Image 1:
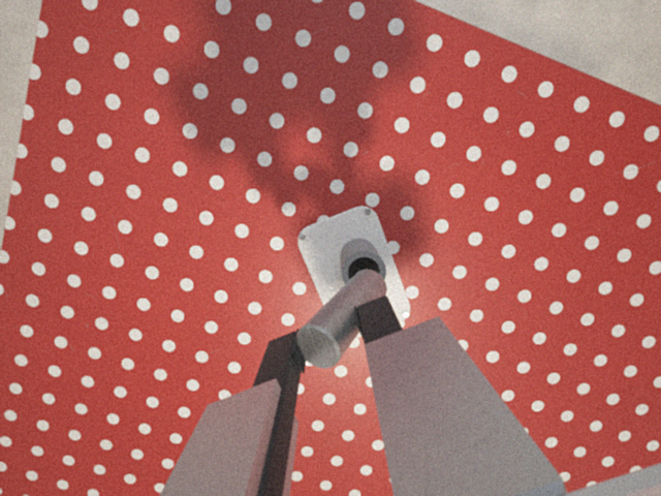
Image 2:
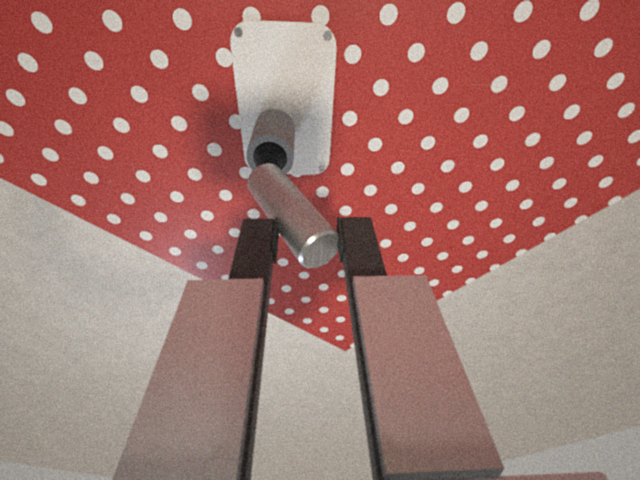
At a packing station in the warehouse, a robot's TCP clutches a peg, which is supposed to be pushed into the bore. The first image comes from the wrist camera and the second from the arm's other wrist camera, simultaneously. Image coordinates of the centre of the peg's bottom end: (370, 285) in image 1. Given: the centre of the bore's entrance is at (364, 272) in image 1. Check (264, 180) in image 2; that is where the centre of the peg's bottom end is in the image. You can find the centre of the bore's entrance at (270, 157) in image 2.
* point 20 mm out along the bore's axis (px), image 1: (367, 283)
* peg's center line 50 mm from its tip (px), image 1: (326, 336)
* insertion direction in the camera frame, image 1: [0.01, -0.21, 0.98]
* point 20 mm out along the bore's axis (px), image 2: (267, 175)
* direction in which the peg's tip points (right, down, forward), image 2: [-0.50, -0.61, 0.62]
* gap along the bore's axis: 25.1 mm
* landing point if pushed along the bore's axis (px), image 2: (268, 157)
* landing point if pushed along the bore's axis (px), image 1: (365, 272)
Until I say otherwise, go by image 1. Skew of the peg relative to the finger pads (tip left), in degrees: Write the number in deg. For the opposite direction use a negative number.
-28
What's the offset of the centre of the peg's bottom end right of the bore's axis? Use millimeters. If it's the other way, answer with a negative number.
0.9
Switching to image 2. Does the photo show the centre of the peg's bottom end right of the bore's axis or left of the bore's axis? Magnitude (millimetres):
left, 0.9 mm
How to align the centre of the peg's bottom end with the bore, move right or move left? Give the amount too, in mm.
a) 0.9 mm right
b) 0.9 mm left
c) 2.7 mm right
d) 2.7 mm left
a
